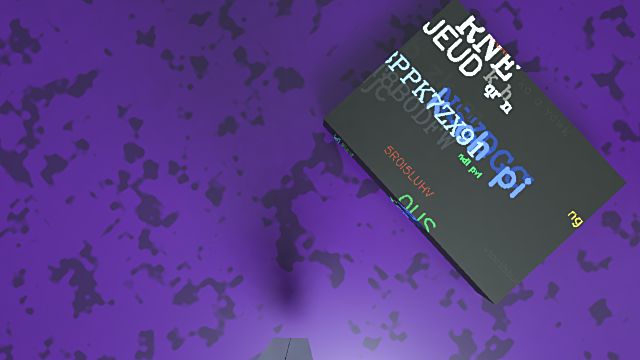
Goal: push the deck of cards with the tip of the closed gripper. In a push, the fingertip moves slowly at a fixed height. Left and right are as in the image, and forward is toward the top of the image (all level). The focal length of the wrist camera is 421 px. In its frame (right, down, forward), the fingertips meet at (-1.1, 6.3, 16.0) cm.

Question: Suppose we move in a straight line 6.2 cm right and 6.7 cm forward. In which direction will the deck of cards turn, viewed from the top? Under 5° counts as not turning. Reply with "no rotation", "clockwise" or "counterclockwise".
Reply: no rotation

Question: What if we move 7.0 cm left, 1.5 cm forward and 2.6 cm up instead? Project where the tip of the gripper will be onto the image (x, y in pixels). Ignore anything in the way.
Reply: (66, 330)

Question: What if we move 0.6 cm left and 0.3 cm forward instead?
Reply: (275, 338)

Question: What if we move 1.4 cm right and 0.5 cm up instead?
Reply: (329, 351)
